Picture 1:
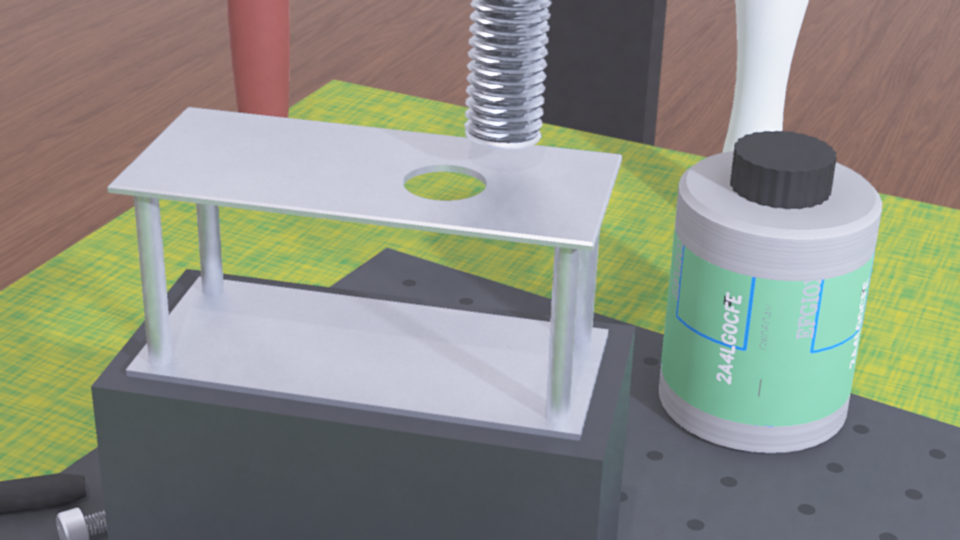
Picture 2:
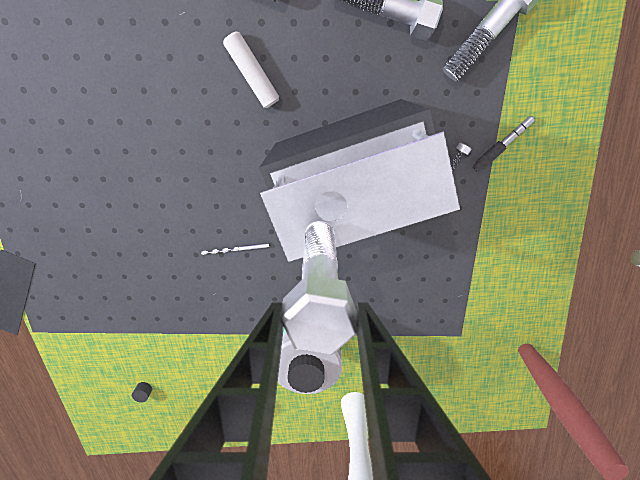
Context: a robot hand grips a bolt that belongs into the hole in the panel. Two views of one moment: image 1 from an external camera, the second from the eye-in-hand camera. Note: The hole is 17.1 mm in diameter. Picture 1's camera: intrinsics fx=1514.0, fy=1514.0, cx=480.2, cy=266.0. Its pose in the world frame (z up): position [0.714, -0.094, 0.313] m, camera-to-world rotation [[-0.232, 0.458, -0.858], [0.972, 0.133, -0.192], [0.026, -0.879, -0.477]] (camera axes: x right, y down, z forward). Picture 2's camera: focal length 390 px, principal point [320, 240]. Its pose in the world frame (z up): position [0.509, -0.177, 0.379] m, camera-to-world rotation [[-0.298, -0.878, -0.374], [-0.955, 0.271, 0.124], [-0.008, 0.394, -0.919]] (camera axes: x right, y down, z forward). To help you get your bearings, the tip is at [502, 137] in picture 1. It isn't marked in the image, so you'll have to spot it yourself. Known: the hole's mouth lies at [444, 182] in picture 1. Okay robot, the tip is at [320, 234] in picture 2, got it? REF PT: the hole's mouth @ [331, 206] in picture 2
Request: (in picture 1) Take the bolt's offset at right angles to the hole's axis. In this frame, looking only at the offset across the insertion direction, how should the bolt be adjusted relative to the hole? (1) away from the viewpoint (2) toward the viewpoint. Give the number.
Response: 2
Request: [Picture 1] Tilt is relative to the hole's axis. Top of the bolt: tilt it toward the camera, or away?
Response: Toward
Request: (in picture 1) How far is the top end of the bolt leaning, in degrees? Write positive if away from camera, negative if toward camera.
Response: +3°
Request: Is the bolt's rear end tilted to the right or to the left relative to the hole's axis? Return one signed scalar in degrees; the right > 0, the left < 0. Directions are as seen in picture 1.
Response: 1
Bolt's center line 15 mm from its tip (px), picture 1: [506, 66]
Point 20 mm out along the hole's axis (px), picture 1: [446, 90]
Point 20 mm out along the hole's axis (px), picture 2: [331, 219]
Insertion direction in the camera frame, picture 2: [0.01, -0.39, 0.92]
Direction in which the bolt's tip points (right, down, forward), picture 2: [0.00, -0.45, 0.89]
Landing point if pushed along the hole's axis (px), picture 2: [320, 229]
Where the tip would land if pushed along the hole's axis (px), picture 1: [501, 167]
